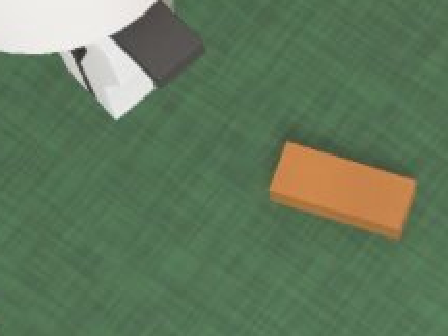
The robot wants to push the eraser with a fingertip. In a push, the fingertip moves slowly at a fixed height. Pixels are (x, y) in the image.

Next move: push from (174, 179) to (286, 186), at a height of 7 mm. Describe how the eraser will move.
It slides along with almost no turn.
